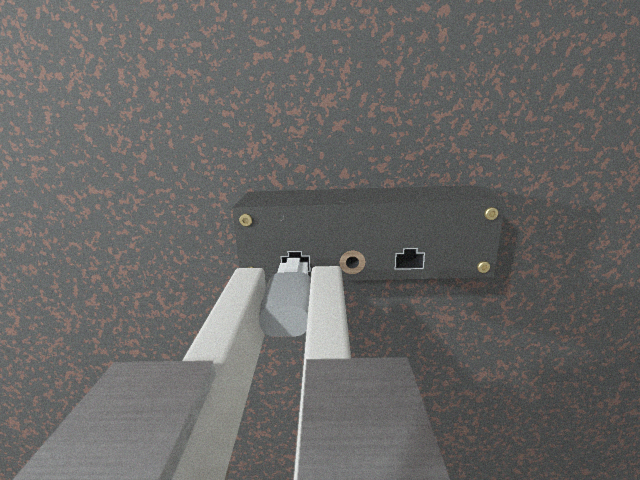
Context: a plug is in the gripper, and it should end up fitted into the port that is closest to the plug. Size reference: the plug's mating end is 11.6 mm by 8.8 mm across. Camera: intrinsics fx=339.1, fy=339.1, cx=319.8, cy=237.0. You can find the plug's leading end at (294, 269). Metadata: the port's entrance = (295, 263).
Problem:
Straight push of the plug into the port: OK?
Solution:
Yes. It's lined up and straight, so guide it straight in.
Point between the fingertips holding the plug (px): (290, 293)
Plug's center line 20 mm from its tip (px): (289, 292)
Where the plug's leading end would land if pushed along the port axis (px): (295, 263)
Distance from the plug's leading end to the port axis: 0.1 mm
